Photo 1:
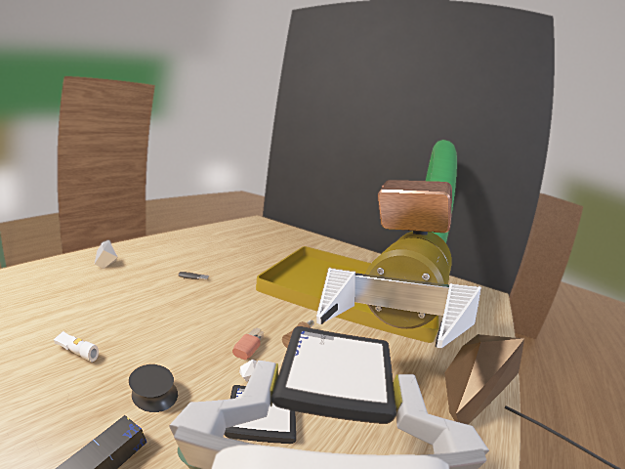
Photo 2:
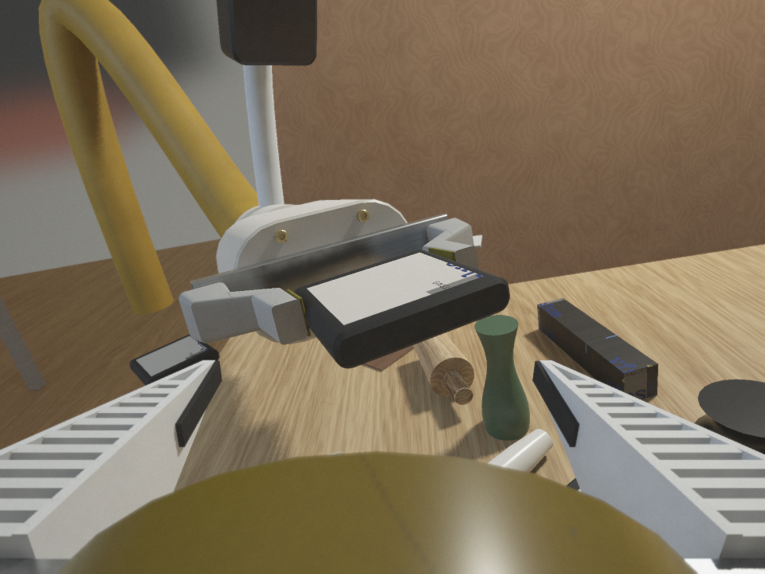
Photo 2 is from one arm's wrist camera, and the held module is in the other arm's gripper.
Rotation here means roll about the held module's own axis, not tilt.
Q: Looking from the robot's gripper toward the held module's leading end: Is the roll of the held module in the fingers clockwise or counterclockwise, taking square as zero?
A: Clockwise
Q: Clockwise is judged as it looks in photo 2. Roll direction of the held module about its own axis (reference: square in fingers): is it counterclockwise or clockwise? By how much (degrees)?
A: Counterclockwise, 2 degrees
